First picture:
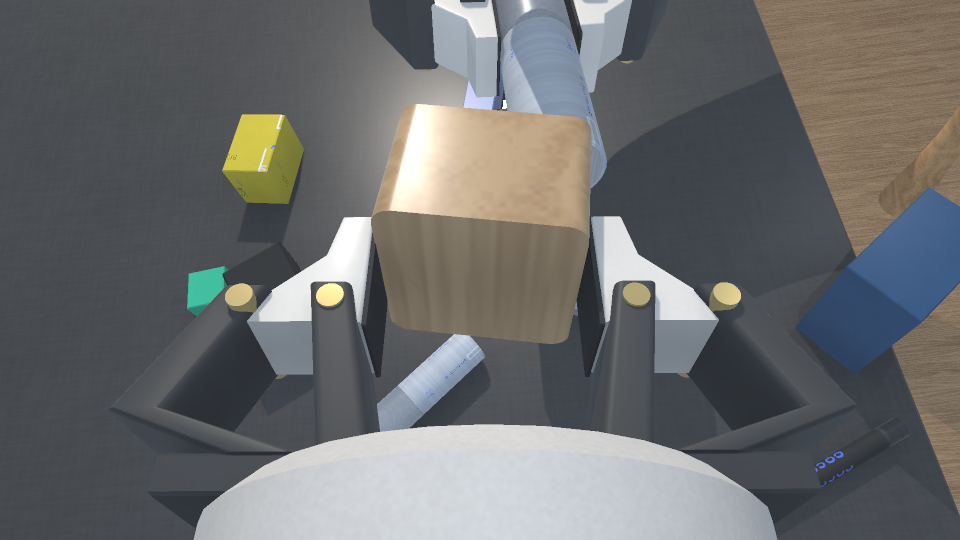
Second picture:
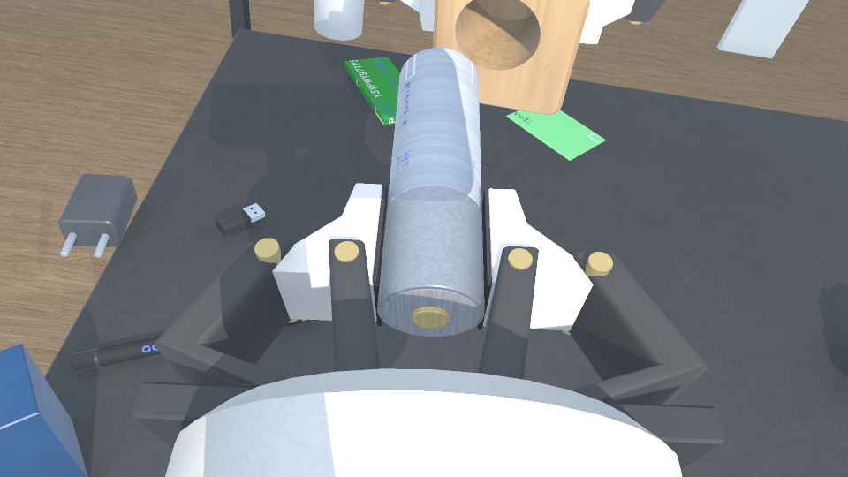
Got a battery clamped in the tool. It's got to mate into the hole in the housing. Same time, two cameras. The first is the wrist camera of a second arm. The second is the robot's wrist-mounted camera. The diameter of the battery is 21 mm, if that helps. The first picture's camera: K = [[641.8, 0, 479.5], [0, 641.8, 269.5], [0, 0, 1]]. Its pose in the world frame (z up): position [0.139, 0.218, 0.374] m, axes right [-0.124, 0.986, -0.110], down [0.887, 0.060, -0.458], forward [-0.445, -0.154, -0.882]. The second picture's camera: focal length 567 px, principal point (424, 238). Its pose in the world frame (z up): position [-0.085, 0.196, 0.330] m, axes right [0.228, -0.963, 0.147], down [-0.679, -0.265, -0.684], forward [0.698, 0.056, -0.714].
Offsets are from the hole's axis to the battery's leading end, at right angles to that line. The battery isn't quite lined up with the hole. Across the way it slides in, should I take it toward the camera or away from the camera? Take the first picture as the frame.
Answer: toward
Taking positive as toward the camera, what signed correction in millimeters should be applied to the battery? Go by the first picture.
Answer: +10.1 mm
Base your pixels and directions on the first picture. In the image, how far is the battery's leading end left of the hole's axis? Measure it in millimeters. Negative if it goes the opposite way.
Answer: -13.0
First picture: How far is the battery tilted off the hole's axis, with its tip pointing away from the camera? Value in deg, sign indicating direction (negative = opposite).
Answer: 0
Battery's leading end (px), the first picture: (562, 170)
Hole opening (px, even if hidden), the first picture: (504, 162)
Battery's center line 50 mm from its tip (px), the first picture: (535, 43)
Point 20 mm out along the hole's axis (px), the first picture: (512, 101)
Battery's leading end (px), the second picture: (439, 80)
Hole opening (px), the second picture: (497, 34)
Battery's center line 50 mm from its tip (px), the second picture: (433, 231)
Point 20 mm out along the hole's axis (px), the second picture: (484, 82)
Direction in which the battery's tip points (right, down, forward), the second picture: [0.04, -0.81, 0.58]
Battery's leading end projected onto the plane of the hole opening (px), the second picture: (446, 59)
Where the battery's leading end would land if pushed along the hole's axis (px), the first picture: (560, 200)
